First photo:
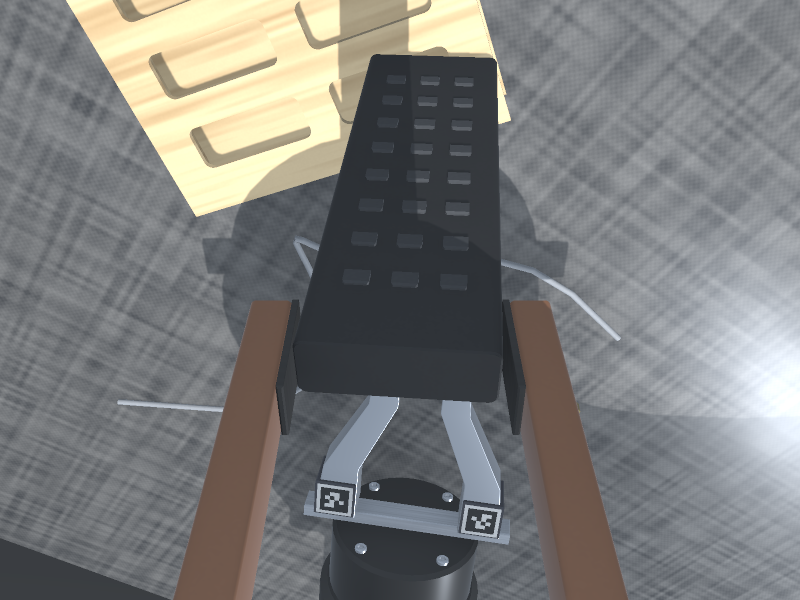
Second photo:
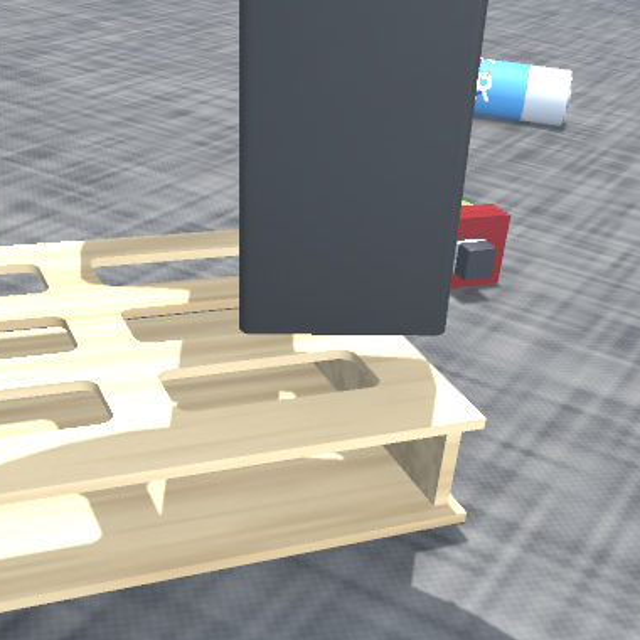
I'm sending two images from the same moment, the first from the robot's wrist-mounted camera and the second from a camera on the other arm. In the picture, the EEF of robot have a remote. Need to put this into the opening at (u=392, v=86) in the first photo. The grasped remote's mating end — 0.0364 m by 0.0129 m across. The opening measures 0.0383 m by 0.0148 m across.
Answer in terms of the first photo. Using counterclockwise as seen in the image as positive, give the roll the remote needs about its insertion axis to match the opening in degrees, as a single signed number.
20
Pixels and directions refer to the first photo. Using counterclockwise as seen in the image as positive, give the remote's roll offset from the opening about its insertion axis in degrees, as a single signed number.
-20
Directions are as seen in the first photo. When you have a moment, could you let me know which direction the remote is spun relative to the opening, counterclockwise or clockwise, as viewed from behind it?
Clockwise
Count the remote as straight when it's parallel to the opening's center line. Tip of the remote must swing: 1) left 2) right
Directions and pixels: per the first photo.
1
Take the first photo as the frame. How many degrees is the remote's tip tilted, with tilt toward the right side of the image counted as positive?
3°
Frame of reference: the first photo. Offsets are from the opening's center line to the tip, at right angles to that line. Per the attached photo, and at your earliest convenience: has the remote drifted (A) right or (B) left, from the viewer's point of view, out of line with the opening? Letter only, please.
A
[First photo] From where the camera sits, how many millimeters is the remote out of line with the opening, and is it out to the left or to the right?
11.8 mm, to the right
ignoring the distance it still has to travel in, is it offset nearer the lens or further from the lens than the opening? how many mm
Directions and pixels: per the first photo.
nearer the lens, 7.5 mm
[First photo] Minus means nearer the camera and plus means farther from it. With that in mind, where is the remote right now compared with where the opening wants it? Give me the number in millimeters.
-7.5 mm
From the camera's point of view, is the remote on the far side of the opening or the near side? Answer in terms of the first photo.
The near side
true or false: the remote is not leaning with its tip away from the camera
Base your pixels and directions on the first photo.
true
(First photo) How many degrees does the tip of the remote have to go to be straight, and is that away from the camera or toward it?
3°, away from the camera
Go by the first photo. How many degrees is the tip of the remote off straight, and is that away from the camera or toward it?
3°, toward the camera
